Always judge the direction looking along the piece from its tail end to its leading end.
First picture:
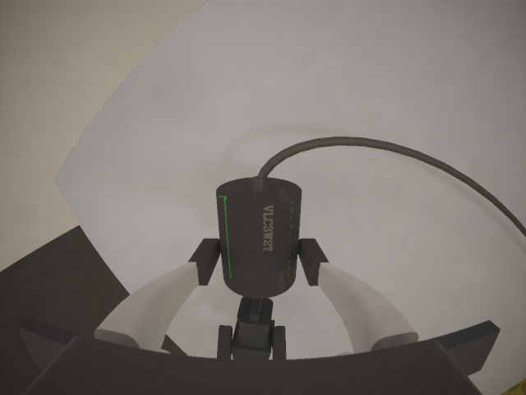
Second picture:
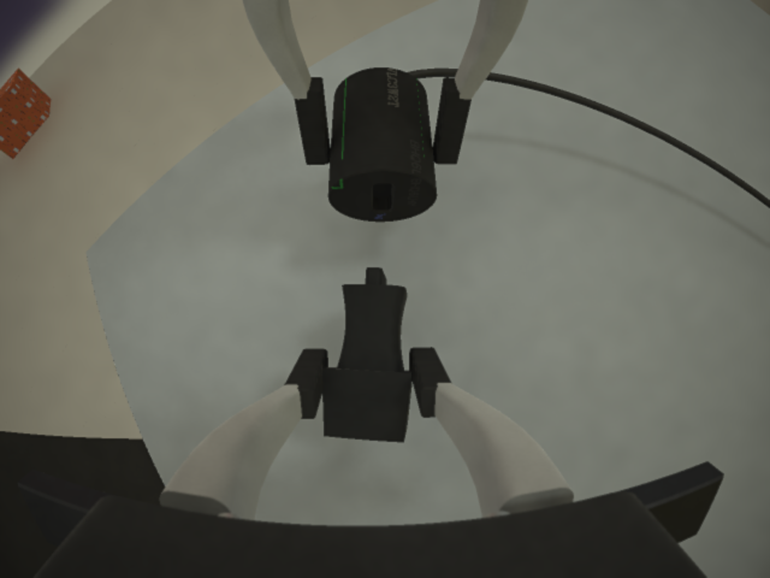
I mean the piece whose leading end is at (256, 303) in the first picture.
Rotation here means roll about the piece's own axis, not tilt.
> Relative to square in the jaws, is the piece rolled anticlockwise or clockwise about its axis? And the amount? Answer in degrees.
anticlockwise, 7 degrees
